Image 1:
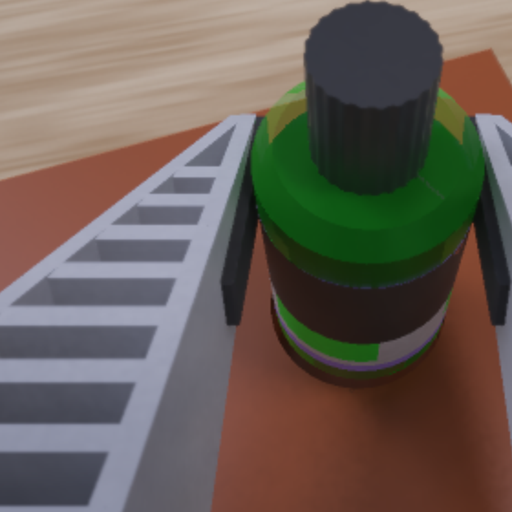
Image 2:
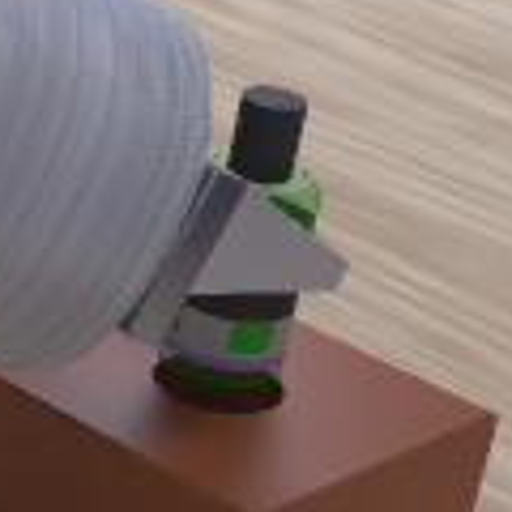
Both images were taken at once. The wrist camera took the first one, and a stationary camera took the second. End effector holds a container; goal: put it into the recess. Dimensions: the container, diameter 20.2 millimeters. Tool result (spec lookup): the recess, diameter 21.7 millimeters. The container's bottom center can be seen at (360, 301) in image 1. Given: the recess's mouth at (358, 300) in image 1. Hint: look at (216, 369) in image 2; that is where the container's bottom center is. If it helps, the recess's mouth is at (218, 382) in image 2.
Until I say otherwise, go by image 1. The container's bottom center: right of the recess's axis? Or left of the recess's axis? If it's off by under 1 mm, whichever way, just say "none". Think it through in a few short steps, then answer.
Bottom at (360, 301), recess at (358, 300)
Gap along the axis ≈ 2.6 mm
Pushed straight in, it lands at (360, 309)
Its miss has a component of 1.9 px right
Scale that way ≈ 8.08 px/mm
Offset = 1.9 / 8.08 = 0.2 mm
Answer: none
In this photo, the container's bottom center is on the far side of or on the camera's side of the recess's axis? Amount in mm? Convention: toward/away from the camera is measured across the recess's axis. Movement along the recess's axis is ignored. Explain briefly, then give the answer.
Image 1: bottom at (360, 301), recess at (358, 300)
Image 2: bottom at (216, 369), recess at (218, 382)
Let g be the gap along the axis, d the offset away from image 1's camera, and s the offset to the right in image 1
s ≈ 0.2 mm
In image 1 it looks 0.0 mm out along the axis: 0.38 g + 0.92 d = 0.0
In image 2 it looks 2.0 mm out along the axis: 0.91 g + 0.25 d - 0.33 s = 2.0
Solving: g = 2.6 mm, d = -1.1 mm
Answer: 1.1 mm to the camera's side
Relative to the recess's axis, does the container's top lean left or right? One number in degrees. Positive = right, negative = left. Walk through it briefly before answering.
Bottom at (360, 301)
30 mm back along its center line: (367, 170)
If it were straight, that would be at (359, 170)
The difference has a component of 8.0 px right
At about 11.23 px/mm, that's 8.0 / 11.23 = 0.7 mm
Its top leans asin(0.7 / 30) = 1° that way, so its bottom points left
Answer: 1
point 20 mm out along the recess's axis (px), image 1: (357, 225)
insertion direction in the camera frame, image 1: [0.00, 0.55, 0.83]
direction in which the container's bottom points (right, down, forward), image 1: [-0.03, 0.55, 0.83]
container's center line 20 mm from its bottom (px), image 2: (240, 256)
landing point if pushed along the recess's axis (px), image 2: (213, 384)
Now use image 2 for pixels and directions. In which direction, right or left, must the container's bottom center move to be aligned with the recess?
right
